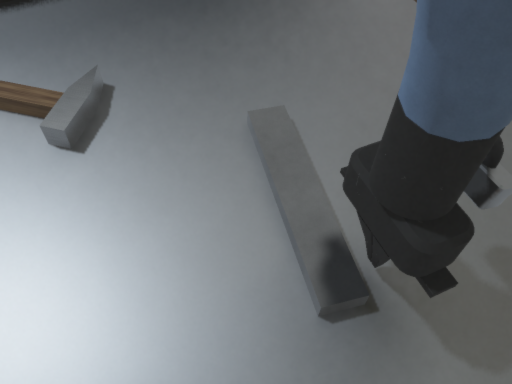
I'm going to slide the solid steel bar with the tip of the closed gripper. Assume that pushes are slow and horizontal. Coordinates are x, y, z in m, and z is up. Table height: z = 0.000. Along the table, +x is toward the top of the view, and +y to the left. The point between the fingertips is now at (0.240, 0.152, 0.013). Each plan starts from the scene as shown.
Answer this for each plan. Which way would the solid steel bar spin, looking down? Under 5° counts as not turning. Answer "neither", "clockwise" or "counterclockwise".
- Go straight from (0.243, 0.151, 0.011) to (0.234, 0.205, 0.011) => clockwise
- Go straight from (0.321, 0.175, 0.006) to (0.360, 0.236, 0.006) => counterclockwise
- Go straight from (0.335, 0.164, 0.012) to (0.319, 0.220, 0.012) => counterclockwise
